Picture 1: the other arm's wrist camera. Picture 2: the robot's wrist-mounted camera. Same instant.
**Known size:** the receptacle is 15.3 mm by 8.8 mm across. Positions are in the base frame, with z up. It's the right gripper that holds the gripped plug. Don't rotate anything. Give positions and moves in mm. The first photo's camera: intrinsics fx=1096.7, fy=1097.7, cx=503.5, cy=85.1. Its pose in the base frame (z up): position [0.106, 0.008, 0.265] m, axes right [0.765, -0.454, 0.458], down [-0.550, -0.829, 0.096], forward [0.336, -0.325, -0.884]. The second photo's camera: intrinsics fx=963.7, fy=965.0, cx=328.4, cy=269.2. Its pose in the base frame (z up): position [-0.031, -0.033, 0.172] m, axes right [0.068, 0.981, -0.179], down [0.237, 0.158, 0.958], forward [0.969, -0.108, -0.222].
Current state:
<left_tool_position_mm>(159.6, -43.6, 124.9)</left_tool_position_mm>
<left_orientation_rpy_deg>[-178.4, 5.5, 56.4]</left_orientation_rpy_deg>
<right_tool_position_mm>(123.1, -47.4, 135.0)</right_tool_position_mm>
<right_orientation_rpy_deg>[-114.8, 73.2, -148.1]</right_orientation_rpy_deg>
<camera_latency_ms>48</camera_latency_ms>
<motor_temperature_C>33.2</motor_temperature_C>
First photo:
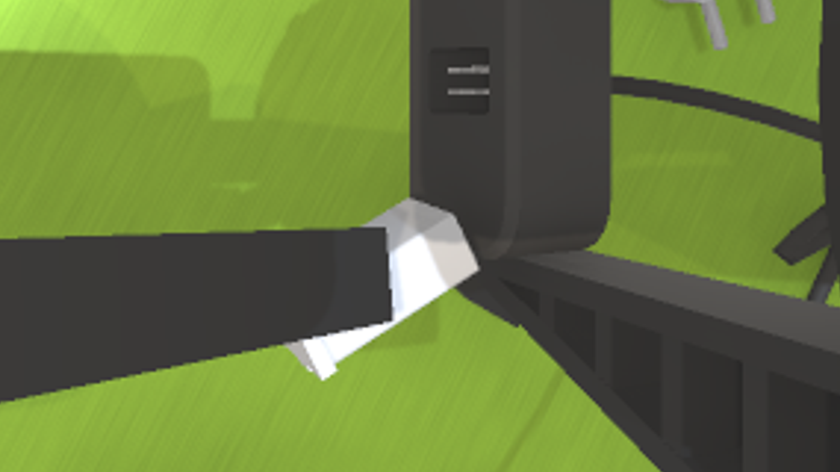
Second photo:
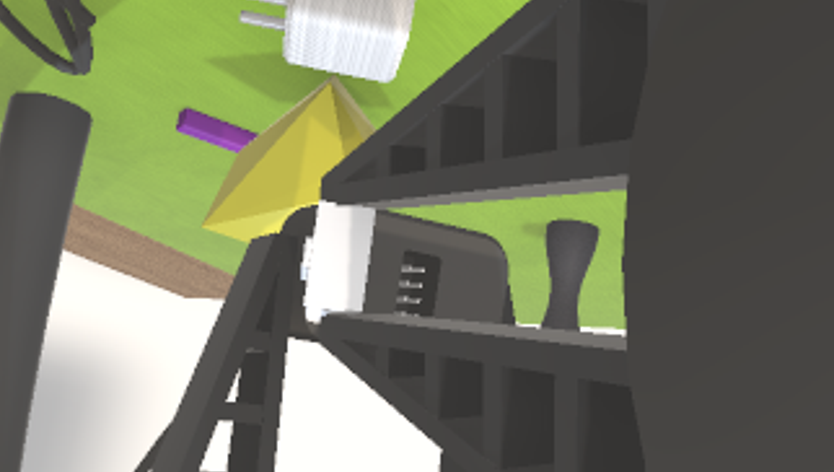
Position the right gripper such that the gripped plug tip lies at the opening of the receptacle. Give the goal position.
(136.3, -32.7, 131.3)
